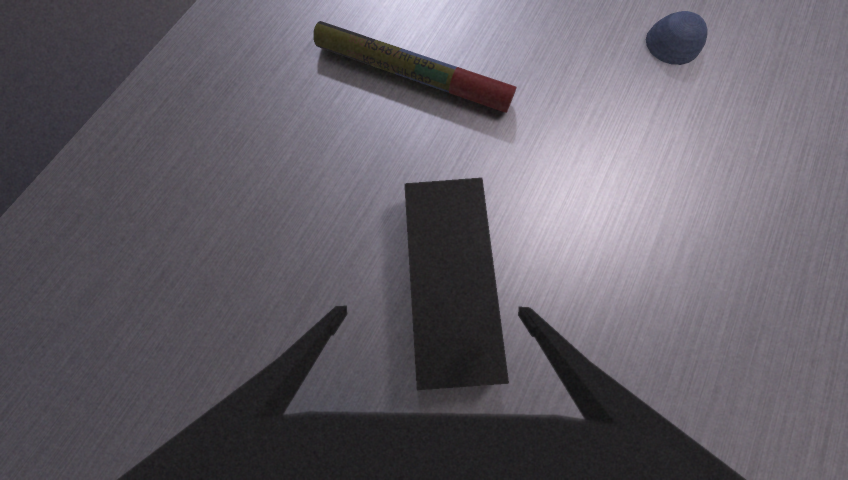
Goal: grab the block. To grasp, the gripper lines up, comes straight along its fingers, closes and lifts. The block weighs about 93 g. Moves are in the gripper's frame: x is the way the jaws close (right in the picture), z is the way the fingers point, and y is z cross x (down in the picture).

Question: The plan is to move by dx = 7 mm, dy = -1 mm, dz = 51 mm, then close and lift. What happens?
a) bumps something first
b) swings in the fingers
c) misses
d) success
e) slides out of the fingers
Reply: d
